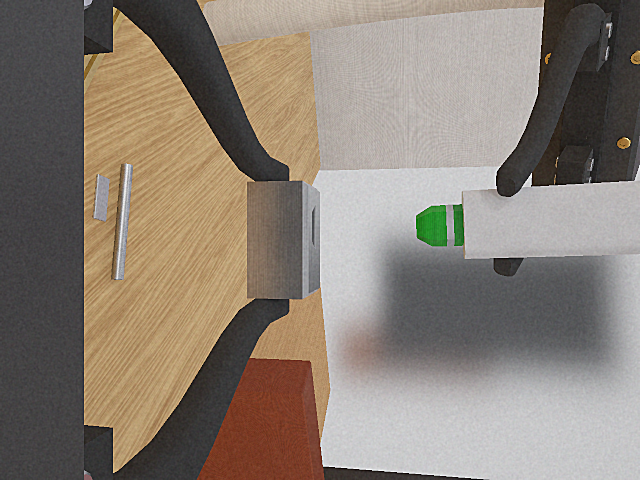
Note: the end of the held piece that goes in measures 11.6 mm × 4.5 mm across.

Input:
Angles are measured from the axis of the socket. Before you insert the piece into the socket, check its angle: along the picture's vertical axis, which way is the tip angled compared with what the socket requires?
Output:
Down
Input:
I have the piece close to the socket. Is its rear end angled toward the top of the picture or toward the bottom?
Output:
Top
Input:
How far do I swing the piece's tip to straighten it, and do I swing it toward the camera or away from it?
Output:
3°, toward the camera
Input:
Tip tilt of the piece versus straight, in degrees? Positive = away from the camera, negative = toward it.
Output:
+3°
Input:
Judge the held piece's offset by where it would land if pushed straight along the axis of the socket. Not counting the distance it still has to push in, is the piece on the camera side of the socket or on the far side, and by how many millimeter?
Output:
On the far side, 5.4 mm.
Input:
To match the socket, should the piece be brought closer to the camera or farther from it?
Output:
Closer
